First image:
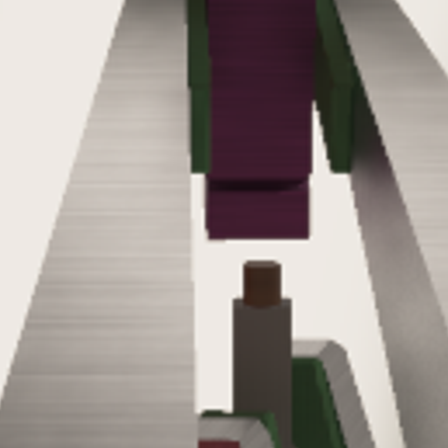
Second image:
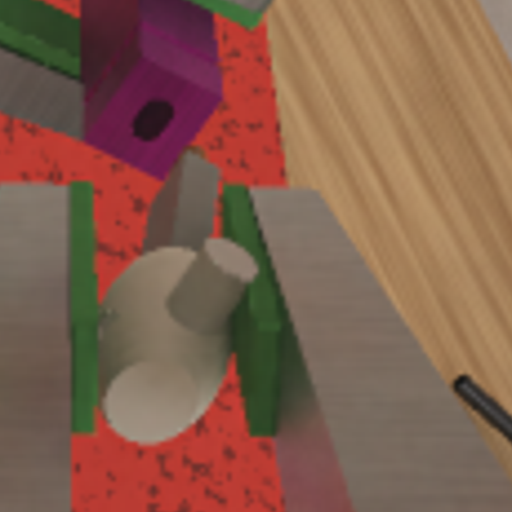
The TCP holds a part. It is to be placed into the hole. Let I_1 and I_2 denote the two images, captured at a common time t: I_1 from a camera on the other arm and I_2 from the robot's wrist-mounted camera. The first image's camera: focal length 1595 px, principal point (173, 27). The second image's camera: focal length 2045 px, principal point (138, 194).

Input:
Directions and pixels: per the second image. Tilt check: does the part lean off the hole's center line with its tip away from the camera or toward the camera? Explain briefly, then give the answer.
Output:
If it were straight, the part would be seen about 33° from end-on
It's seen about 28° from end-on
Its rear end leans 33 - 28 = 5° toward the camera, so its tip points away from the camera
Final answer: Away
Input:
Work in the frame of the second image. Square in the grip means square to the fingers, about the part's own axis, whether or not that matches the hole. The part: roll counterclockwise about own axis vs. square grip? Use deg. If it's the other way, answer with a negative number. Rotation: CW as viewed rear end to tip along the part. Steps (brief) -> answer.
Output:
Across its tip, its midline runs from (177, 156) to (200, 169)
Square in the fingers, that would run from (175, 162) to (201, 164)
So it's rolled about 27° clockwise
Final answer: -27
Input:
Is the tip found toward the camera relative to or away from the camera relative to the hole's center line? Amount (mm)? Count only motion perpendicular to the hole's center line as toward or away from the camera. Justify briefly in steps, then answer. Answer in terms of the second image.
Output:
The second image: tip at (188, 163), hole at (152, 120)
The first image: tip at (261, 263), hole at (255, 222)
Let g be the gap along the axis, d the offset away from the second image's camera, and s the offset to the right in the second image
s ≈ 3.1 mm
In the second image it looks 4.2 mm out along the axis: 0.52 g + 0.85 d - 0.01 s = 4.2
In the first image it looks 4.6 mm out along the axis: 0.91 g - 0.22 d - 0.36 s = 4.6
Solving: g = 6.5 mm, d = 1.0 mm
Final answer: Away, 1.0 mm
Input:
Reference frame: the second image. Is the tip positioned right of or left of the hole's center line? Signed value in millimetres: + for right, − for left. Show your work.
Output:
Tip at (188, 163), hole at (152, 120)
Gap along the axis ≈ 6.5 mm
Pushed straight in, it lands at (185, 126)
Its miss has a component of 32.4 px right
Scale that way ≈ 10.47 px/mm
Offset = 32.4 / 10.47 = 3.1 mm
Final answer: 3.1
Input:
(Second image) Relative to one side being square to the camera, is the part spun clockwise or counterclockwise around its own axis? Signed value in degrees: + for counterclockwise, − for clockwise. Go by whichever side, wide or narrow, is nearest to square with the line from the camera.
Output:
-22
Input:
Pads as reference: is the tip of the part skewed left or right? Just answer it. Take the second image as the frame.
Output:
Right
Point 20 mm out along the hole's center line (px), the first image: (252, 383)
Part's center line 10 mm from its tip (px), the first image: (262, 348)
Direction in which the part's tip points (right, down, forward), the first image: [-0.01, -0.99, -0.16]
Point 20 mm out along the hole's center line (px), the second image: (159, 239)
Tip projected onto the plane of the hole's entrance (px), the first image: (262, 210)
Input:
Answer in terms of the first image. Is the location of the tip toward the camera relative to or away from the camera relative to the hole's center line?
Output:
Away
